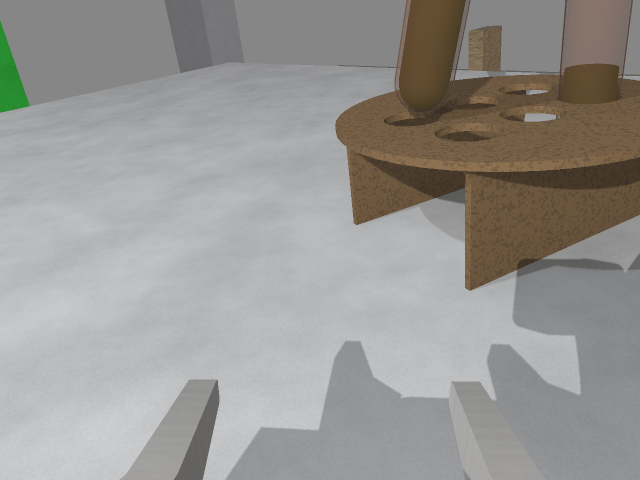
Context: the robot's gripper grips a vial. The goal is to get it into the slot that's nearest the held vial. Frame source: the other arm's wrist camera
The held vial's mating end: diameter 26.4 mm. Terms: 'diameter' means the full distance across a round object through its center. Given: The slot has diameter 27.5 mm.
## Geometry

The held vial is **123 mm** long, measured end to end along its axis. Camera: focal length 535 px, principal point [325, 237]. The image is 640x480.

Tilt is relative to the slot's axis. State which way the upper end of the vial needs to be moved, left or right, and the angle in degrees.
Left, 11.7 degrees
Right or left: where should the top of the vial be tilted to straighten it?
left
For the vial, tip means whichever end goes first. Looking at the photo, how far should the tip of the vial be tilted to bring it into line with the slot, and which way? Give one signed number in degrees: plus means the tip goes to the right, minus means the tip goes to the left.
11.7°
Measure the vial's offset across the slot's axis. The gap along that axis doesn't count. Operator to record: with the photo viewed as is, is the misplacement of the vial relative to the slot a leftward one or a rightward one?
Rightward
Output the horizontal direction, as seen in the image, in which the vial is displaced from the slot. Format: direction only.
right
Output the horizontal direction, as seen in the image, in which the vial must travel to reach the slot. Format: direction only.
left
